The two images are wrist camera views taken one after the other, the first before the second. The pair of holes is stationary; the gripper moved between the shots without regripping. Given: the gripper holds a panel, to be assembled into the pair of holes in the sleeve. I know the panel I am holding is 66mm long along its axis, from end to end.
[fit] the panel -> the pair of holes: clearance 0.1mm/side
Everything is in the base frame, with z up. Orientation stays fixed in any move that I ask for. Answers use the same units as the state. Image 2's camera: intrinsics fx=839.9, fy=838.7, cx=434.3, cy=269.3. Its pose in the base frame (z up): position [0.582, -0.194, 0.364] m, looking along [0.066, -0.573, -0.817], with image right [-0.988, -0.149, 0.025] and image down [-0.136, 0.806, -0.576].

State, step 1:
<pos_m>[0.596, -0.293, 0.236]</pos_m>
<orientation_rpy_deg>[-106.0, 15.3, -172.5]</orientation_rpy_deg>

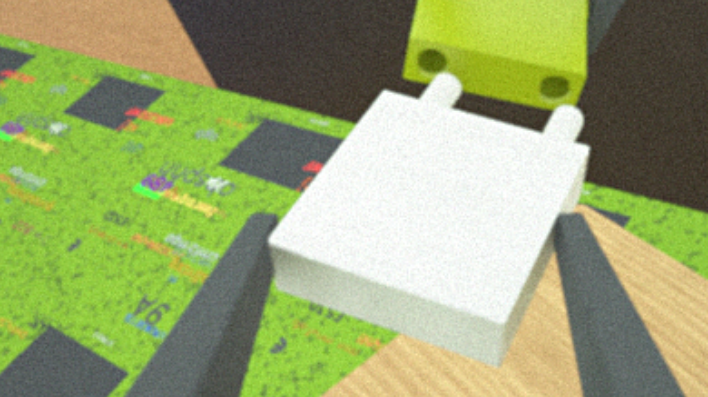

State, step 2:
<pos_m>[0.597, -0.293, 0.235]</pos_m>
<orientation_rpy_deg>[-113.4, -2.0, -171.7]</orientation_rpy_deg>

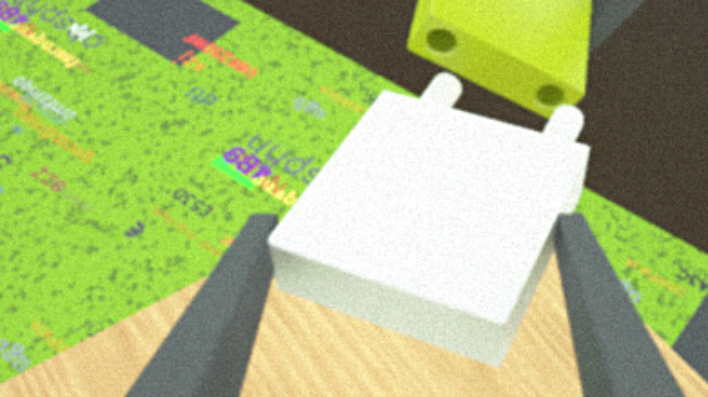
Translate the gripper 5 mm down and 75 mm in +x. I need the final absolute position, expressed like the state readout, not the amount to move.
[0.672, -0.293, 0.230]

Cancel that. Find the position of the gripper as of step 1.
[0.596, -0.293, 0.236]
